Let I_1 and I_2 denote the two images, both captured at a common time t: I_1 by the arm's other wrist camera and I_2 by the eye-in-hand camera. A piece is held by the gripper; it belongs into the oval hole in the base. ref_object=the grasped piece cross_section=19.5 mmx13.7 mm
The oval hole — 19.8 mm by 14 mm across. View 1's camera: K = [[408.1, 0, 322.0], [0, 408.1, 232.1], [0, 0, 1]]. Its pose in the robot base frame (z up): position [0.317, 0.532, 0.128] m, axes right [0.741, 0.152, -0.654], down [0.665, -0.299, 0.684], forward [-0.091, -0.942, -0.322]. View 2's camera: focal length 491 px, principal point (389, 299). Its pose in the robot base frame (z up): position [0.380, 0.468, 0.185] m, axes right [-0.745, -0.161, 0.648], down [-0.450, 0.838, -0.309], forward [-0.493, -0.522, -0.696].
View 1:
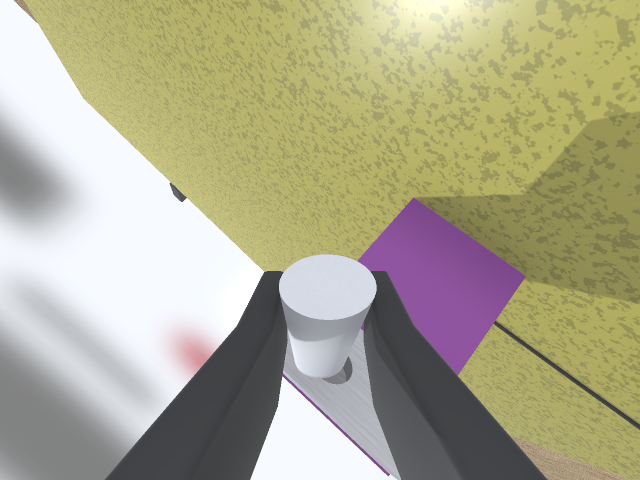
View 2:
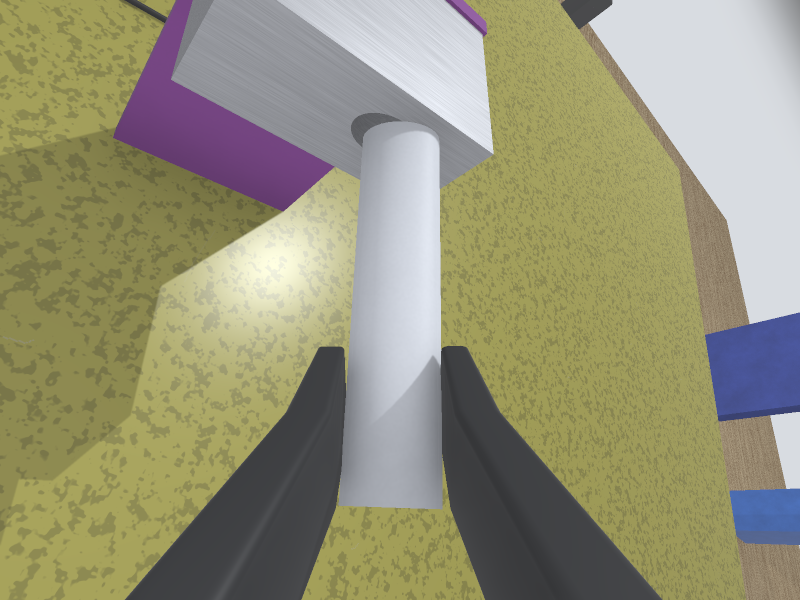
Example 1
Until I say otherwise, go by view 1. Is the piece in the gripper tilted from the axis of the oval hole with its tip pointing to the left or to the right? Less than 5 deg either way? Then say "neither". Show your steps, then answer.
Tip at (319, 359)
50 mm back along its center line: (323, 329)
If it were straight, that would be at (319, 334)
The difference has a component of 3.3 px to the right
At about 3.6 px/mm, that's 3.3 / 3.6 = 0.9 mm
Its rear end leans asin(0.9 / 50) = 1° that way, so its tip points to the left
Answer: neither
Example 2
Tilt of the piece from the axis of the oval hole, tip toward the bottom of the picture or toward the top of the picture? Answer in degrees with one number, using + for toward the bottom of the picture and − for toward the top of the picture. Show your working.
Tip at (319, 359)
50 mm back along its center line: (323, 329)
If it were straight, that would be at (319, 334)
The difference has a component of 5.6 px toward the top of the picture
At about 3.63 px/mm, that's 5.6 / 3.63 = 1.5 mm
Its rear end leans asin(1.5 / 50) = 2° that way, so its tip points toward the bottom of the picture
Answer: 2
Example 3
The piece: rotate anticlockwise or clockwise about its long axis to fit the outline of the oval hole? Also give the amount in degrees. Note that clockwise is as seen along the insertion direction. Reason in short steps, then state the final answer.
Across its tip, its midline runs from (295, 359) to (344, 359)
Matched to the oval hole, that would run from (301, 343) to (338, 376)
So it's rolled about 41° anticlockwise
Answer: 41 deg clockwise
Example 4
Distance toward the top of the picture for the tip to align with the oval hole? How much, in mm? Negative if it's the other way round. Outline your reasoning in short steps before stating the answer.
Tip at (319, 359), oval hole at (329, 361)
Gap along the axis ≈ 0.4 mm
Pushed straight in, it lands at (319, 359)
Its miss has a component of 1.5 px toward the top of the picture
Scale that way ≈ 2.67 px/mm
Offset = 1.5 / 2.67 = 0.6 mm
Answer: -0.6
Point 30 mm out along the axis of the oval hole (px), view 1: (331, 348)
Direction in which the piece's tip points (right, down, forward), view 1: [-0.02, 0.45, 0.89]
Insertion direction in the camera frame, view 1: [-0.01, 0.42, 0.91]
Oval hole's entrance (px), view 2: (386, 137)
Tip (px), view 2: (401, 140)
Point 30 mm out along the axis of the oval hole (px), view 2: (383, 238)
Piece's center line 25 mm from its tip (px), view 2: (398, 225)
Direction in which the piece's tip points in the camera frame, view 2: [0.03, -0.92, 0.39]
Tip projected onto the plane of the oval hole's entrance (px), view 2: (401, 139)
